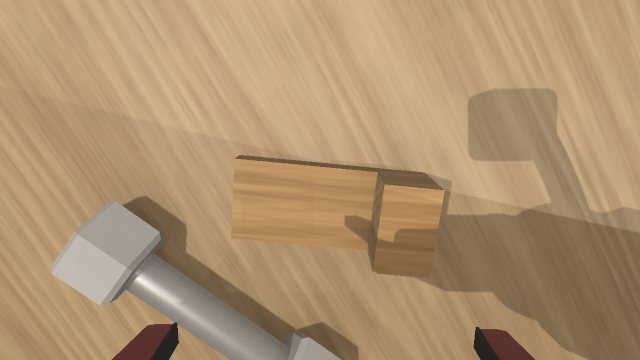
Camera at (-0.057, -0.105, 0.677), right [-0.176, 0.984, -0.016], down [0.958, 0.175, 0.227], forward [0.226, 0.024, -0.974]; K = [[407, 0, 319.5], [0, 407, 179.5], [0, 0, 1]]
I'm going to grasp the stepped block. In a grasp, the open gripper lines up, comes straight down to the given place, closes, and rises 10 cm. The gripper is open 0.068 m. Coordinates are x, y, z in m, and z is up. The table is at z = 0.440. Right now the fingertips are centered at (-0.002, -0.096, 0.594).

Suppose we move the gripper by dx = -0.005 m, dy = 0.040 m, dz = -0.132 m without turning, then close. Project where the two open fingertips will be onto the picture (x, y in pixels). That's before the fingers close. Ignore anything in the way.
(337, 194) and (462, 195)

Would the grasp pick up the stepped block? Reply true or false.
true

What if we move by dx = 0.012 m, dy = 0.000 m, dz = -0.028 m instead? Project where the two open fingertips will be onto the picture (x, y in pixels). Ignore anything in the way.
(207, 312) and (430, 316)

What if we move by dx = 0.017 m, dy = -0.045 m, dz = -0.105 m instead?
(159, 220) and (298, 221)

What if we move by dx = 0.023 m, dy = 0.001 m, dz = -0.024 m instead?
(203, 353) and (430, 357)
